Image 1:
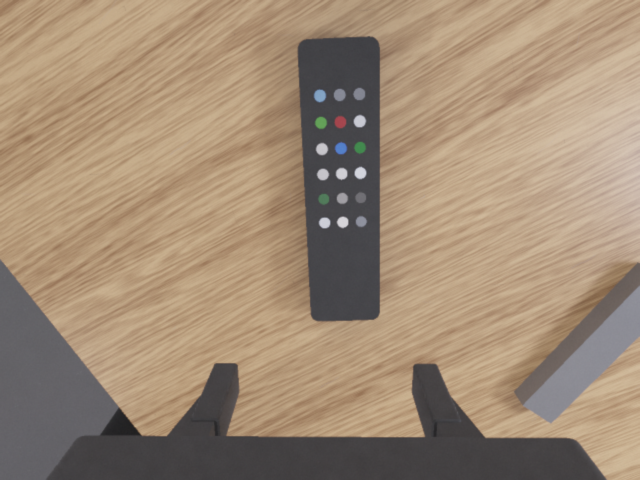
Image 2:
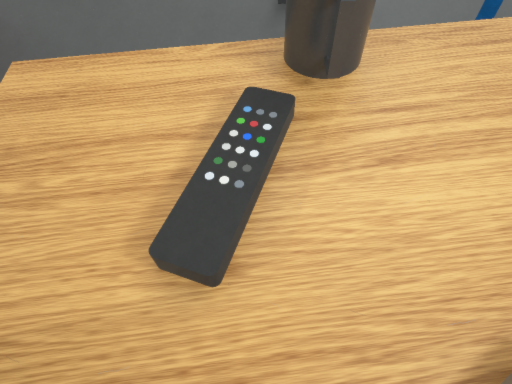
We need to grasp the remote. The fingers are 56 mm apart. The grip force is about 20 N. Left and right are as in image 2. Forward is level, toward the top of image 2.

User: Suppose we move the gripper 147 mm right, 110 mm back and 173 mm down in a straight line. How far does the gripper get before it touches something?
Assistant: About 244 mm
